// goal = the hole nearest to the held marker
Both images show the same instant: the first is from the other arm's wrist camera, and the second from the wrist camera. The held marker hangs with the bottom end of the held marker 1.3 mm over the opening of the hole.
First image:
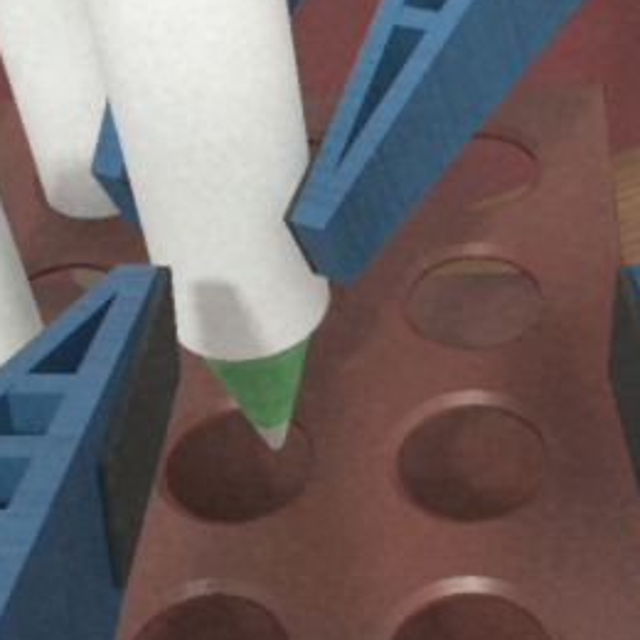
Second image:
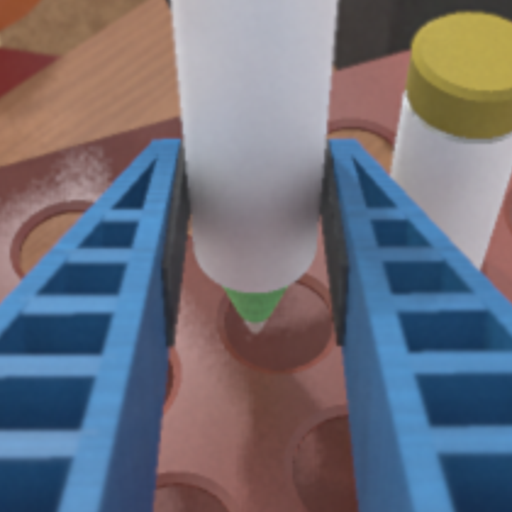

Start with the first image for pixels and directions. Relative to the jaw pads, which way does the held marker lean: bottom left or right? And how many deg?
0 degrees
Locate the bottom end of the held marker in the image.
(276, 443)
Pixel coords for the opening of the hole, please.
(239, 457)
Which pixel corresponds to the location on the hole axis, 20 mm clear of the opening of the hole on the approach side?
(212, 343)
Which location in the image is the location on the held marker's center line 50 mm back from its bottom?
(209, 112)
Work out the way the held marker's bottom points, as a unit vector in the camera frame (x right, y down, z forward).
[0.06, 0.71, 0.70]
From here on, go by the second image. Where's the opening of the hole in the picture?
(278, 318)
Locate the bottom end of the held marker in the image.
(255, 328)
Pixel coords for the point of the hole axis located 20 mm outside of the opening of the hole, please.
(281, 249)
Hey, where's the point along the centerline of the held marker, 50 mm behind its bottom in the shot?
(254, 118)
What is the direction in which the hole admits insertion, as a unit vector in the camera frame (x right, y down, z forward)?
[-0.01, 0.65, 0.76]
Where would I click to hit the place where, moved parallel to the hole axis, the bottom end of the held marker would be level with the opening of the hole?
(255, 332)
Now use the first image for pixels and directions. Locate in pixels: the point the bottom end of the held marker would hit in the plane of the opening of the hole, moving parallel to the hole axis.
(277, 450)
